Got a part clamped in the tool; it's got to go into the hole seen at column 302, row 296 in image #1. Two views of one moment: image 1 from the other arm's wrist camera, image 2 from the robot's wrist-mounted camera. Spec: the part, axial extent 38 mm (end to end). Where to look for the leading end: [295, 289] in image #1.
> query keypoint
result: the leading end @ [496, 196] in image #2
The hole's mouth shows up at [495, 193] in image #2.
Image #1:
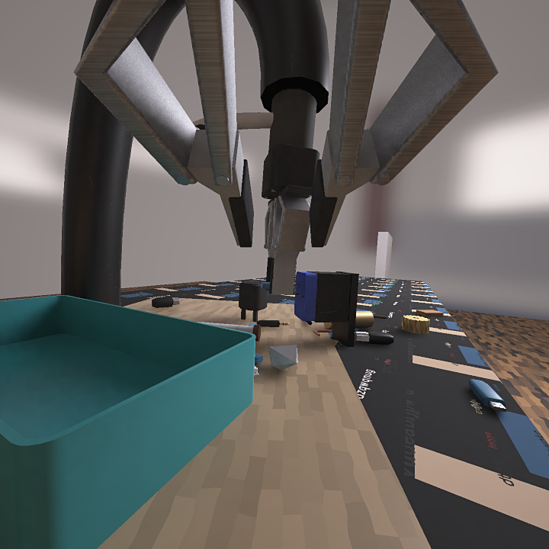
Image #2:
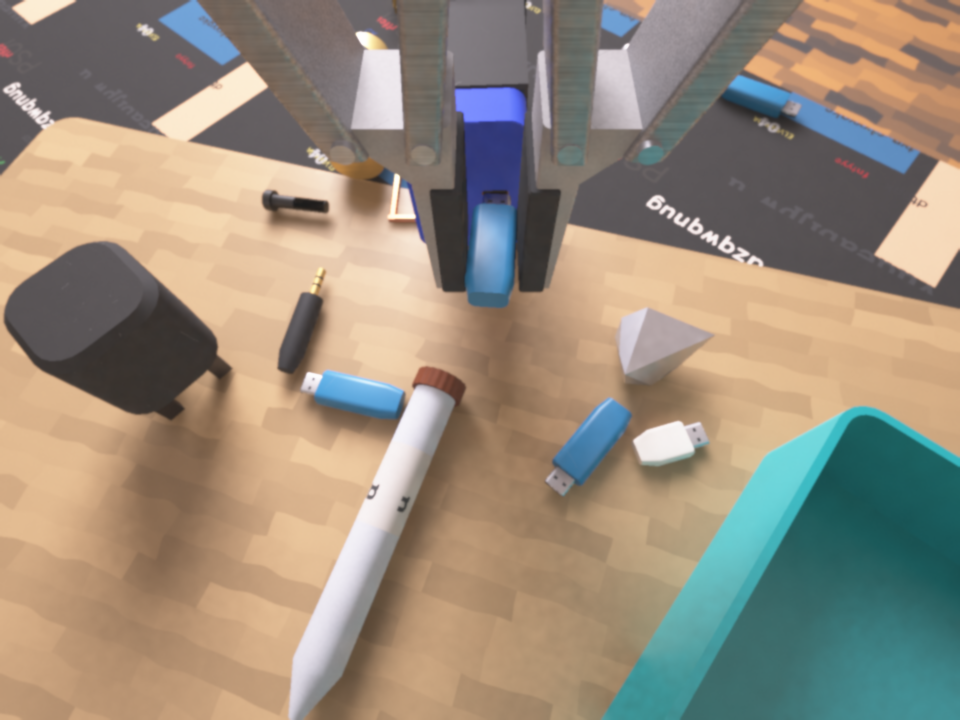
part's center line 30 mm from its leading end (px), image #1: [269, 286]
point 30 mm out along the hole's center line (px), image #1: [276, 296]
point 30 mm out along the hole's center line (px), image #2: [496, 273]
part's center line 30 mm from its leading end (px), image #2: [490, 275]
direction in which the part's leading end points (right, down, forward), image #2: [0.07, -0.85, 0.53]
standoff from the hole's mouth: 8.6 mm
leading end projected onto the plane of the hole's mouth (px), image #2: [496, 174]
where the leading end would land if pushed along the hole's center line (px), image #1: [302, 289]

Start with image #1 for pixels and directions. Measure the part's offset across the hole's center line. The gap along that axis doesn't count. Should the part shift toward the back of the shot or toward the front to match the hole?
Toward the back

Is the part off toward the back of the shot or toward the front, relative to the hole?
Toward the front

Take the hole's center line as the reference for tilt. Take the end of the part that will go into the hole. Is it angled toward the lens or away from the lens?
Toward the lens

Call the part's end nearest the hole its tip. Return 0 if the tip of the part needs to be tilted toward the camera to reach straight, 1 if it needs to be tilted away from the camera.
1

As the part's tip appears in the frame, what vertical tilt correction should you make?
Tip tilted up

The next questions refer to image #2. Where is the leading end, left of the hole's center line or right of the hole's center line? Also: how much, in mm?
right, 0.5 mm

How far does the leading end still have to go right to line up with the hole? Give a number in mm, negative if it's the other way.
-0.5

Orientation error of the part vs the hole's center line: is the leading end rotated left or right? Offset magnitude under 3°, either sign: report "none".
right
